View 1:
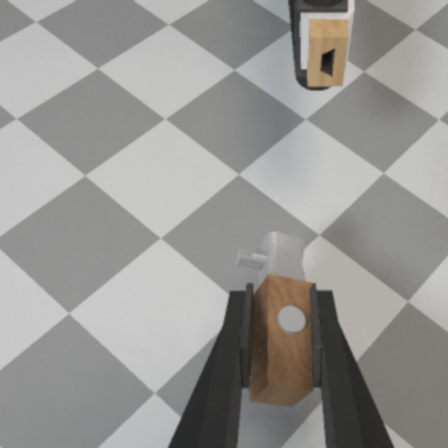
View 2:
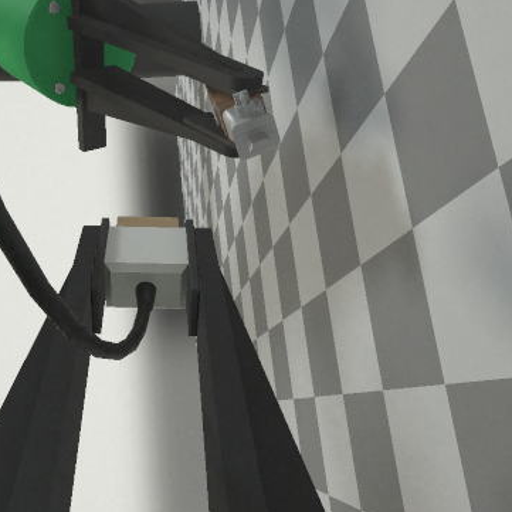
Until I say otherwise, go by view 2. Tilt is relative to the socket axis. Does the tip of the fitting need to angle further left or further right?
Further left
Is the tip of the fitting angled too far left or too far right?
Too far right
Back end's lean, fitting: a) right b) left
b
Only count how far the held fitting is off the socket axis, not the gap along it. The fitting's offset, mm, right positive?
33.3 mm
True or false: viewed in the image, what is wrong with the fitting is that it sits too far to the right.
True
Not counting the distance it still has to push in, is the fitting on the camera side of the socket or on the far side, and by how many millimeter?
On the camera side, 5.4 mm.
